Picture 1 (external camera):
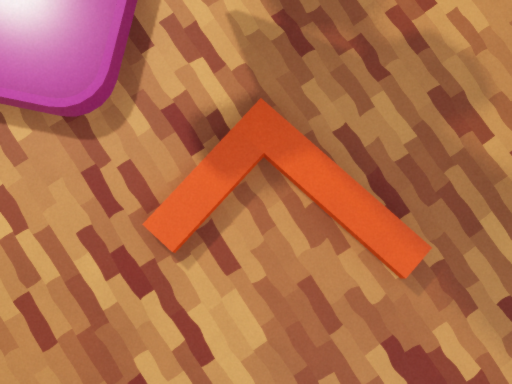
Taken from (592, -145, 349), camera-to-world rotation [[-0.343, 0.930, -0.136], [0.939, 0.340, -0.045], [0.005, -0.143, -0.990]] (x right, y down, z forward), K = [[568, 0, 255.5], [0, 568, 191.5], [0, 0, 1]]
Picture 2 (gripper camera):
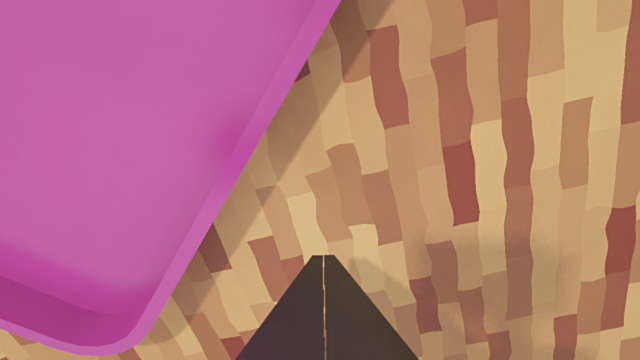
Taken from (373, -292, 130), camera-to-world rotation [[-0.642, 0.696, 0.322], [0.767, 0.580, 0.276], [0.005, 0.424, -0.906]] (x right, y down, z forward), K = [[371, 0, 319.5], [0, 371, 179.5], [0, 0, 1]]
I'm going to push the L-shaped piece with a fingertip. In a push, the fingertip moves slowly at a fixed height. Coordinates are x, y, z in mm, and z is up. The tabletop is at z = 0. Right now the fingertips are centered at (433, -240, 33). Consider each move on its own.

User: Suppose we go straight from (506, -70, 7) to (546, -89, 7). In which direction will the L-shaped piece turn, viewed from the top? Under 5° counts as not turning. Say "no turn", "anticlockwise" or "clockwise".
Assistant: clockwise

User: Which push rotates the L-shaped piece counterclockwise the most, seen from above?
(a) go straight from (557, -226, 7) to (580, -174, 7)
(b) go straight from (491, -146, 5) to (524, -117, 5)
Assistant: (a)

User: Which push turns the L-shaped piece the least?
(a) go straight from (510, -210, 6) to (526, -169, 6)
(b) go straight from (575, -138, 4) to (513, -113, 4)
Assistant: (a)
